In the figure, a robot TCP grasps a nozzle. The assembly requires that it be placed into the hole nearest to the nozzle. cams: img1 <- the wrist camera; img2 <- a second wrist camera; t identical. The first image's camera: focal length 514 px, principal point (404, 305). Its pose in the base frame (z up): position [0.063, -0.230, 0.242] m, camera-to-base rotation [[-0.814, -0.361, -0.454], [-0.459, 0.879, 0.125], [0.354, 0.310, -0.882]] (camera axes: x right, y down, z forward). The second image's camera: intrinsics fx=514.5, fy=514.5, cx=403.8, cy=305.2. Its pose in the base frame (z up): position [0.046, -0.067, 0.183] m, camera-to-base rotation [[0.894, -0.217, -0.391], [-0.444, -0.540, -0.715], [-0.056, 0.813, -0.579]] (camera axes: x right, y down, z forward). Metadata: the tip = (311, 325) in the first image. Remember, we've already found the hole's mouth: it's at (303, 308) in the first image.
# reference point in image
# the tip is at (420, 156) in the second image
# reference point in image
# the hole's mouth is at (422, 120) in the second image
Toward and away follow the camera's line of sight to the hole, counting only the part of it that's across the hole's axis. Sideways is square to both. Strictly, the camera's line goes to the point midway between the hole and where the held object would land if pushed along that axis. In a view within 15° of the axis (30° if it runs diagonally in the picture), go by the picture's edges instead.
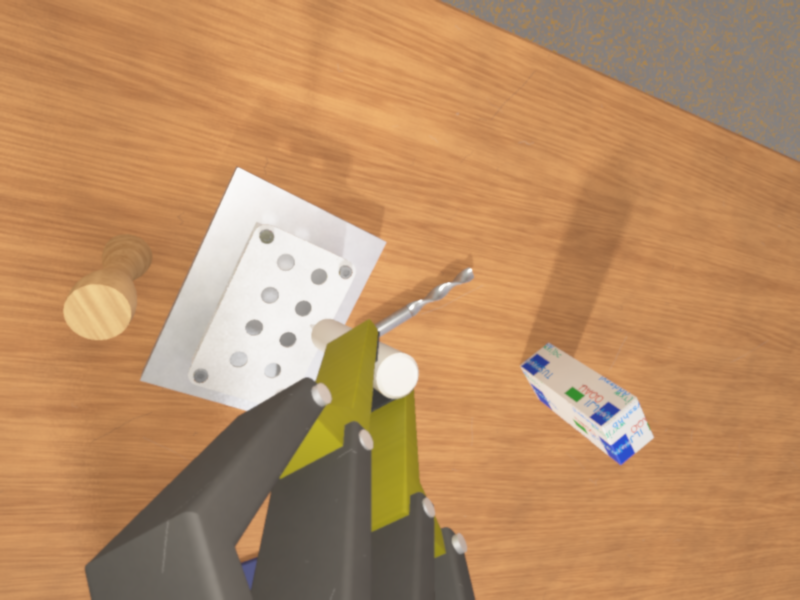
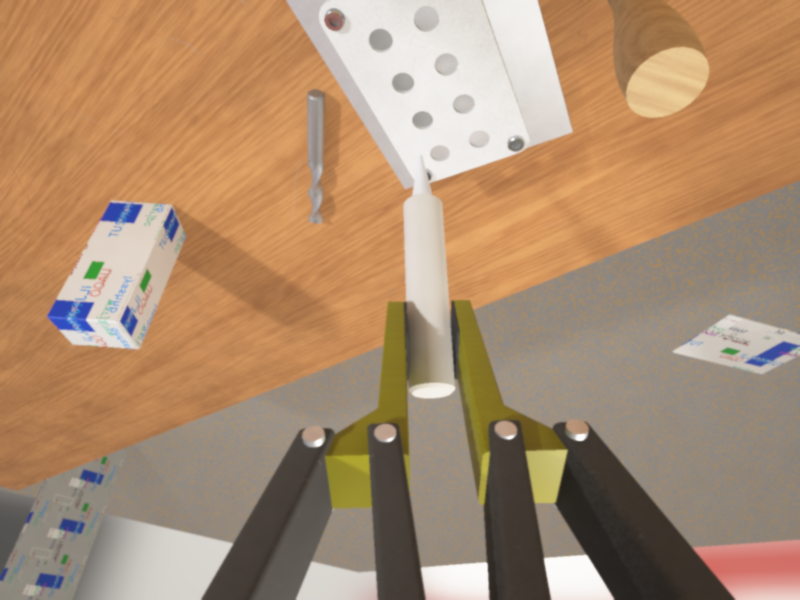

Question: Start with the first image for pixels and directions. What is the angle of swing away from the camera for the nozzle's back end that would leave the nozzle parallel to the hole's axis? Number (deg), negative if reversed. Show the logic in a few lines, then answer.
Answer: Tip at (311, 325)
50 mm back along its center line: (351, 348)
If it were straight, that would be at (338, 373)
The difference has a component of 13.7 px closer to the camera
At about 2.45 px/mm, that's 13.7 / 2.45 = 5.6 mm
Its back end leans asin(5.6 / 50) = 6° that way, so its tip points farther from the camera
Answer: 6
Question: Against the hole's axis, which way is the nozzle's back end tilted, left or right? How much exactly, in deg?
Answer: Right, 10 degrees
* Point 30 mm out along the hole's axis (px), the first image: (316, 330)
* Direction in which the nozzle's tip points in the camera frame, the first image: [-0.45, -0.13, 0.88]
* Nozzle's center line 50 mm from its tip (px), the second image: (426, 275)
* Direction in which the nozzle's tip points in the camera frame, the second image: [-0.03, -0.91, 0.42]
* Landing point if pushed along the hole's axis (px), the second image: (422, 119)
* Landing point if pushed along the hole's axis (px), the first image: (302, 309)
